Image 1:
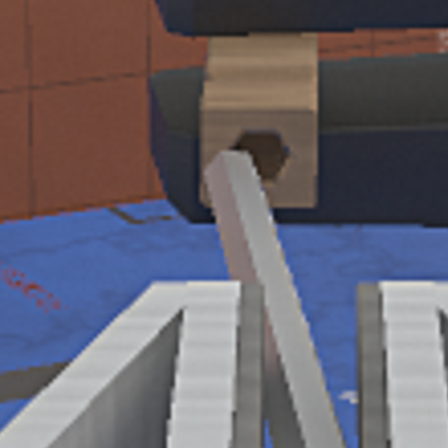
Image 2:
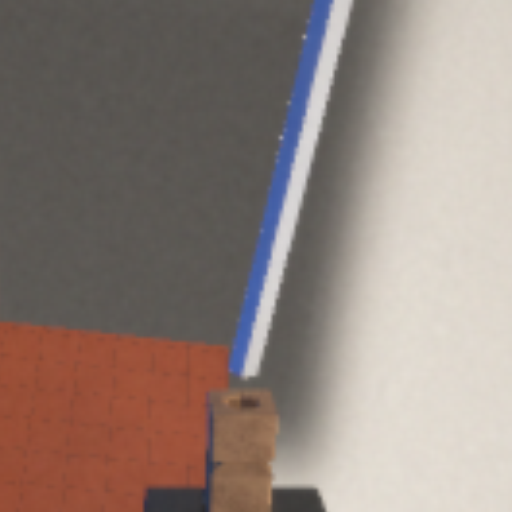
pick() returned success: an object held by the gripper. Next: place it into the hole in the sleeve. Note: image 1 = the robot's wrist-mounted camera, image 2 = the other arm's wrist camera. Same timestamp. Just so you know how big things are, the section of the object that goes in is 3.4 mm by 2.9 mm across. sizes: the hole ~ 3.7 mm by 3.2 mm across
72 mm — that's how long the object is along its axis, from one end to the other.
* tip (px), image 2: [242, 371]
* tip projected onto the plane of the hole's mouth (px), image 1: [232, 157]
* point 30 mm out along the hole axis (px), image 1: [248, 381]
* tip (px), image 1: [231, 174]
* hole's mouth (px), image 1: [258, 158]
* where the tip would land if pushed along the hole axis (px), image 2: [241, 396]

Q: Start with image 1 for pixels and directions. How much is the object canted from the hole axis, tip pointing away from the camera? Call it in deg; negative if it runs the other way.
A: 9

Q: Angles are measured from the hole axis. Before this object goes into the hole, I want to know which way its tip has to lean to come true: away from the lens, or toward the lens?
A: Toward the lens
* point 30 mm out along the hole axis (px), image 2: [263, 63]

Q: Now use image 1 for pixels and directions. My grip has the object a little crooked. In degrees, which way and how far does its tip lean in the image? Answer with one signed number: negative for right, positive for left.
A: 5°

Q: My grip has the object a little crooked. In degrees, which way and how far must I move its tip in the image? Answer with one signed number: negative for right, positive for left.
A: -5°
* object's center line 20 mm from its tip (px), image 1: [256, 262]
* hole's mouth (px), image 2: [242, 402]
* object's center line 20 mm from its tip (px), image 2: [293, 163]

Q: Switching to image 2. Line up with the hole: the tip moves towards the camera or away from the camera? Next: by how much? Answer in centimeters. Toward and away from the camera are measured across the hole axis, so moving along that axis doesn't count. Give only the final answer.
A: 0.16 cm towards

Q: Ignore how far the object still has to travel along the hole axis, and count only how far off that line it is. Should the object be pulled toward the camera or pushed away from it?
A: pulled

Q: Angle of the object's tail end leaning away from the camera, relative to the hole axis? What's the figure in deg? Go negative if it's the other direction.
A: -4
